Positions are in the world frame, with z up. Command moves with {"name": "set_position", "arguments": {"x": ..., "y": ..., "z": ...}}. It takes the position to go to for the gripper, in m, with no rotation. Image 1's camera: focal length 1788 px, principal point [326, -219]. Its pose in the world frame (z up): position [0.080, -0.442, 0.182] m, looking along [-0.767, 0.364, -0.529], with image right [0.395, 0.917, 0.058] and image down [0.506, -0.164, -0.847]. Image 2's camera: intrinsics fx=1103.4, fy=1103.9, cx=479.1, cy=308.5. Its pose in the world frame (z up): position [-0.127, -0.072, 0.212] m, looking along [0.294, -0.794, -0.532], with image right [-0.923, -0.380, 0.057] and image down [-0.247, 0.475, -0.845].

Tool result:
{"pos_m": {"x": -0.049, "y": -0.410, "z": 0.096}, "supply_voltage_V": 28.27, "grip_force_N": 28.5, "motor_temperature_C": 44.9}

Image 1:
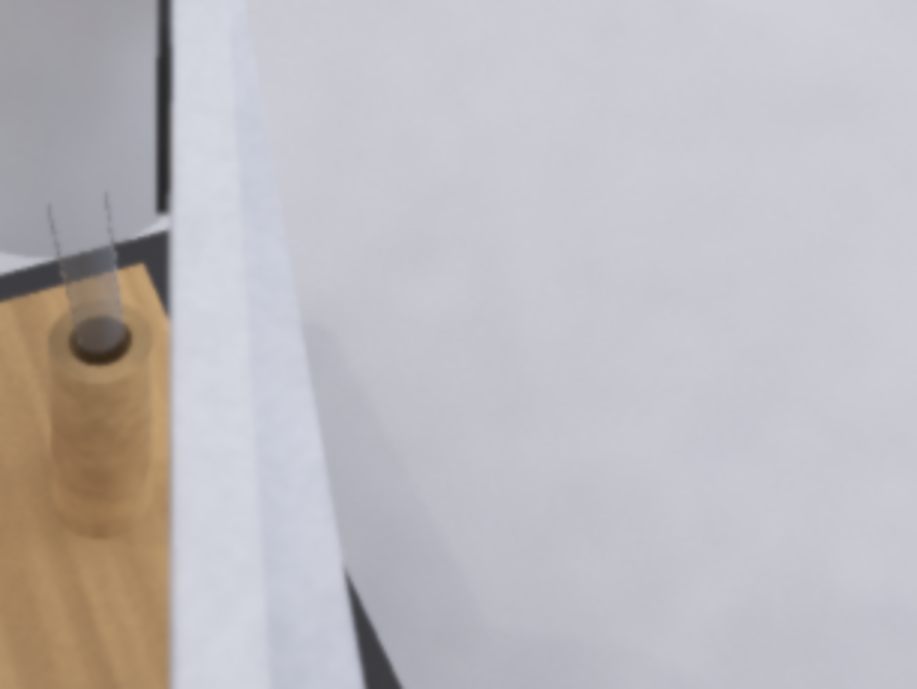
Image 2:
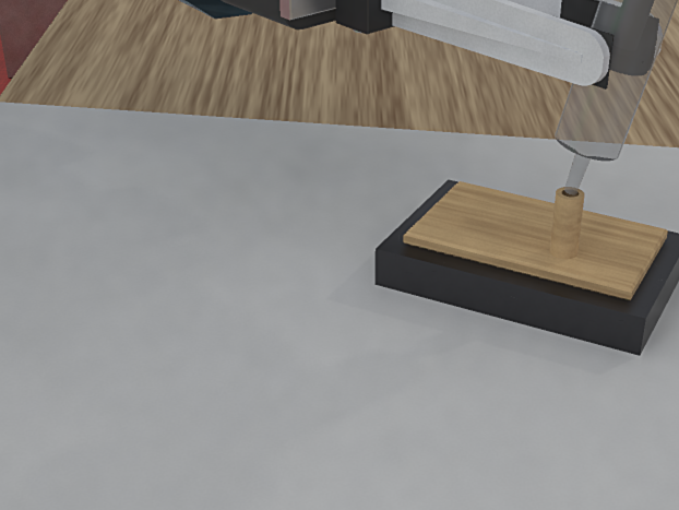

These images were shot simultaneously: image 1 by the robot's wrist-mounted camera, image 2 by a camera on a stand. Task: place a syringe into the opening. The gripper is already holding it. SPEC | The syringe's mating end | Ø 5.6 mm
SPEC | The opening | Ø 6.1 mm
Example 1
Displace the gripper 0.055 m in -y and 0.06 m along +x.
{"name": "set_position", "arguments": {"x": 0.011, "y": -0.465, "z": 0.096}}
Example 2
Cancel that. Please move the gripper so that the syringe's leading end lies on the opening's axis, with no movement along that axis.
{"name": "set_position", "arguments": {"x": -0.049, "y": -0.410, "z": 0.096}}
